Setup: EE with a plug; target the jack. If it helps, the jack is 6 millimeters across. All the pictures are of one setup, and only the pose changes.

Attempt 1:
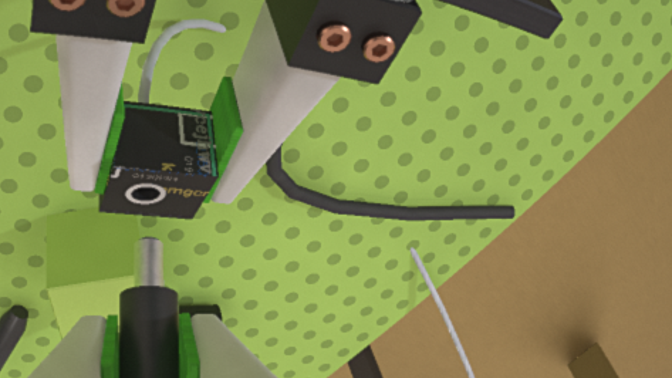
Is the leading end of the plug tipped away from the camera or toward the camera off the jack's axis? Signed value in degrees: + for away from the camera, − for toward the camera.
-1
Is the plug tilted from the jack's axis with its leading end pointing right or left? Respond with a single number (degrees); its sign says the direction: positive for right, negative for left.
2

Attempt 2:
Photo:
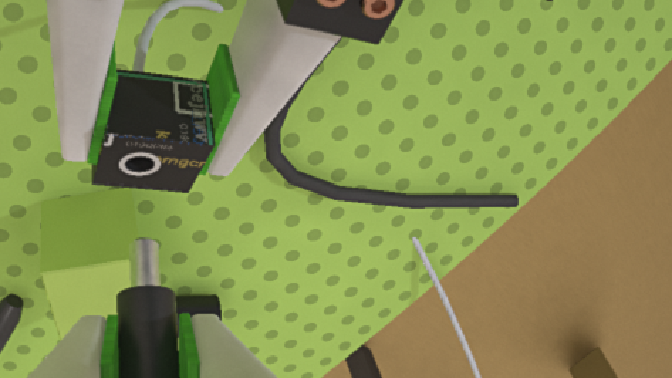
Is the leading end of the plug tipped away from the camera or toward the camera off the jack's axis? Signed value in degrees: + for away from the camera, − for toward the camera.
-1
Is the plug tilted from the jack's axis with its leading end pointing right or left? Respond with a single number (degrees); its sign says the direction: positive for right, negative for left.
-1

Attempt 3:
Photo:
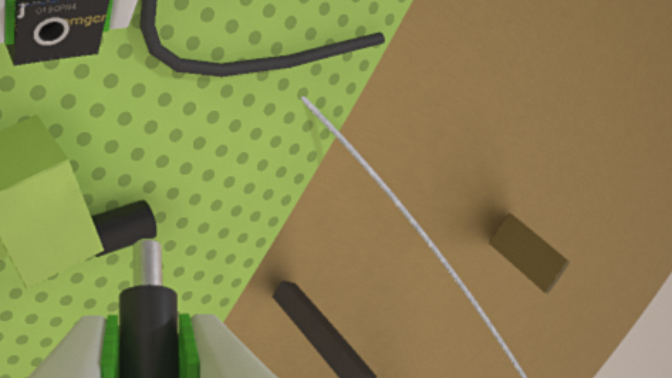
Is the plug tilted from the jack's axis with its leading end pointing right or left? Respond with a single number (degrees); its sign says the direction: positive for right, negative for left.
20

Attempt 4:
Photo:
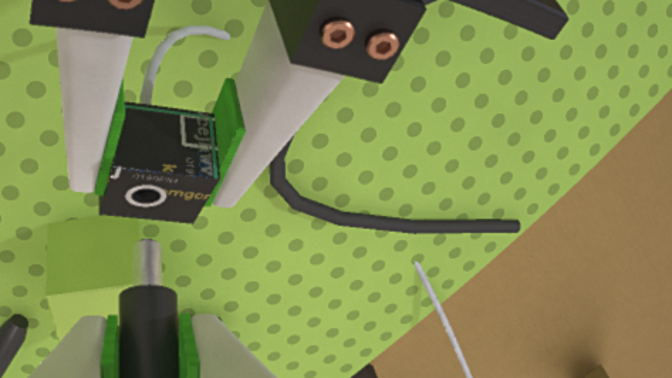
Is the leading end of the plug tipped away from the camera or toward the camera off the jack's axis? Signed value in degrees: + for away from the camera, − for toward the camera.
0
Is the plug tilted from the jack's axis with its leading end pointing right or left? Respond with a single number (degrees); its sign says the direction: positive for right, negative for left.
0

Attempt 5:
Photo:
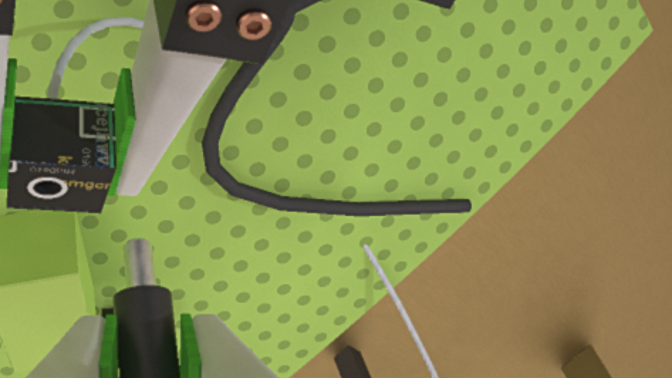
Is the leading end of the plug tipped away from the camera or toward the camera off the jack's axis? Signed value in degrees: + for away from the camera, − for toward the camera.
-1
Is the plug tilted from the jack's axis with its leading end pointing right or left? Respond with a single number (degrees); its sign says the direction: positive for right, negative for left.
-3

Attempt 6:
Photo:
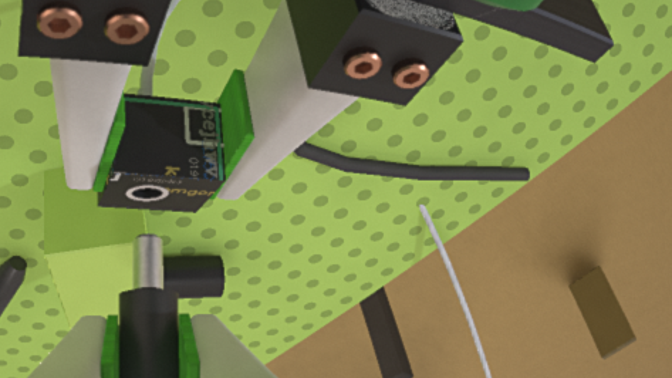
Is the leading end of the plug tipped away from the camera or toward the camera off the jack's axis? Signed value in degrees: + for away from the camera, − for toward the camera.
0
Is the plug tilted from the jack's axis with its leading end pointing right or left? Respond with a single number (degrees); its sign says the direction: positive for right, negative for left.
0

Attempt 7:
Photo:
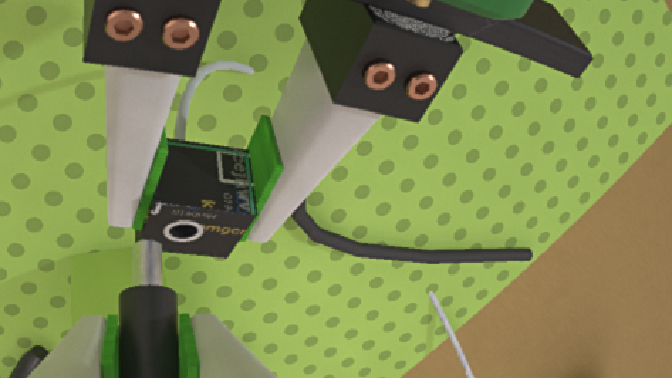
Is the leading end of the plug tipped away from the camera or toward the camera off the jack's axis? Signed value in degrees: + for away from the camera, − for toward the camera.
-2
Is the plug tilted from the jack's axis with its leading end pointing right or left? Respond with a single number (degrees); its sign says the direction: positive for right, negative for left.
0

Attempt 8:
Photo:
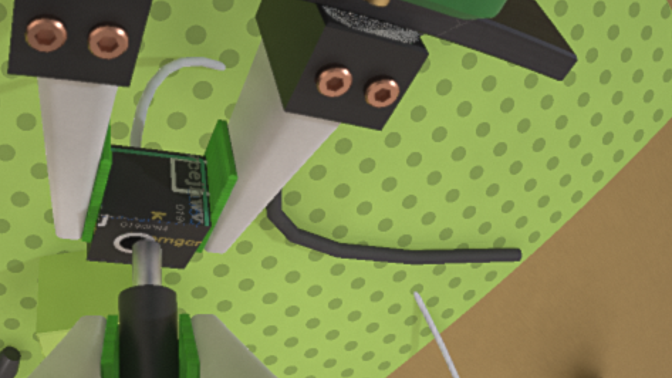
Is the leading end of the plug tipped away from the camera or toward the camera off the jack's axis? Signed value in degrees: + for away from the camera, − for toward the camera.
-1
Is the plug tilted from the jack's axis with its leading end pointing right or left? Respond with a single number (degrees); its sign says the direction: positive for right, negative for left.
0
